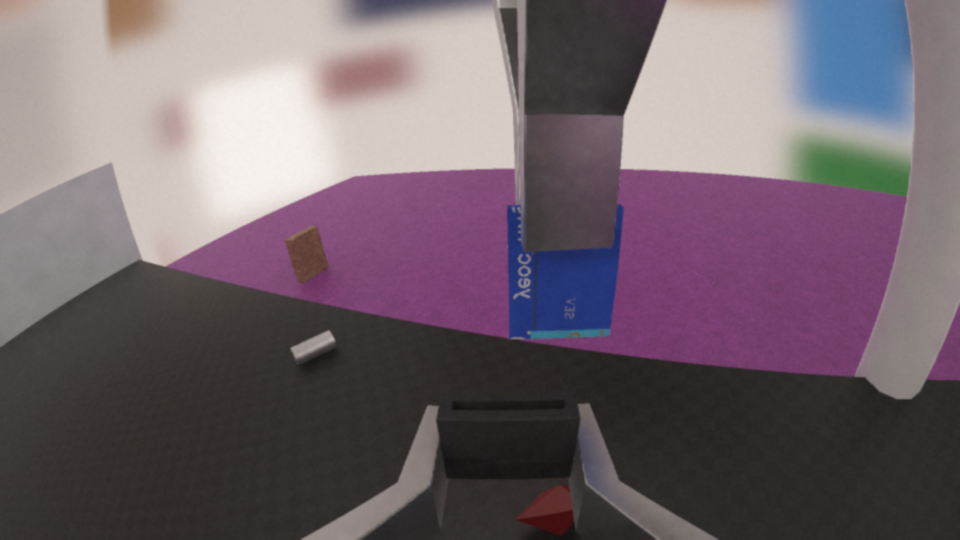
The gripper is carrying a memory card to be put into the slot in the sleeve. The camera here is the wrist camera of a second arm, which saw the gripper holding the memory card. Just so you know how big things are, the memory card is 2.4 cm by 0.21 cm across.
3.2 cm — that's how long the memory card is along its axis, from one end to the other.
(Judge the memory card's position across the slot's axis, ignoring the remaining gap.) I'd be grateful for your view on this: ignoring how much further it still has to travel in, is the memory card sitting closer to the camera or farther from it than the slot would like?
farther
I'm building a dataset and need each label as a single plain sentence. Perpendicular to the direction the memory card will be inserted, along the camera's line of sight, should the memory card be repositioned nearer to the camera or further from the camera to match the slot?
It should be repositioned nearer to the camera.
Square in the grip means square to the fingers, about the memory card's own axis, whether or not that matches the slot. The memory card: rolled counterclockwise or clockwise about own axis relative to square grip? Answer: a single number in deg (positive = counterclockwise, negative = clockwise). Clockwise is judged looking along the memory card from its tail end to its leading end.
-4.8
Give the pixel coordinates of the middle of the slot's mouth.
(508, 405)
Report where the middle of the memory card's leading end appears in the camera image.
(559, 336)
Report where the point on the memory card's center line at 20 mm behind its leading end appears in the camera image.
(563, 259)
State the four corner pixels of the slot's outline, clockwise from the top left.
(452, 401), (564, 399), (566, 408), (450, 410)
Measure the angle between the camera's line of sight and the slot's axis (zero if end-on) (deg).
44.7 deg
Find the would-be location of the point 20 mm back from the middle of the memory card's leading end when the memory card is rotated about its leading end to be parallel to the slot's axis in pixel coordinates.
(563, 259)
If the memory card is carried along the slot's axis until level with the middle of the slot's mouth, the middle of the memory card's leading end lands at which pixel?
(557, 358)
